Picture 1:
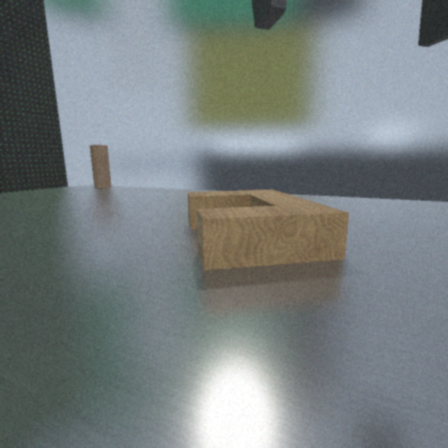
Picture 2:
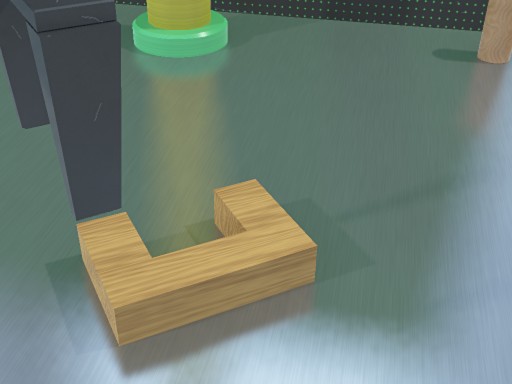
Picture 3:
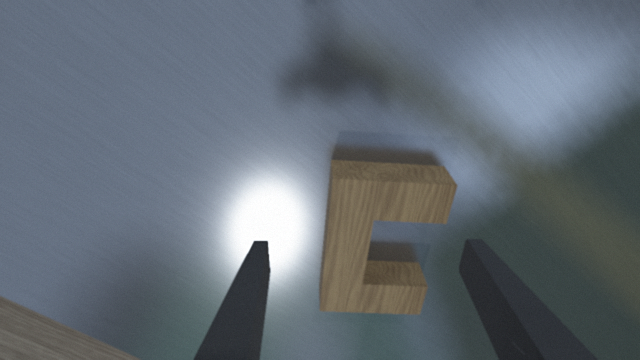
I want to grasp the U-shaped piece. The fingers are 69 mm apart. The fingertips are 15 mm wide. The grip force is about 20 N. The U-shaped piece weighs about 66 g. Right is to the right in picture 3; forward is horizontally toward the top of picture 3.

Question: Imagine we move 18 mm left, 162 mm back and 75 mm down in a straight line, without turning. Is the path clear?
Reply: Yes.
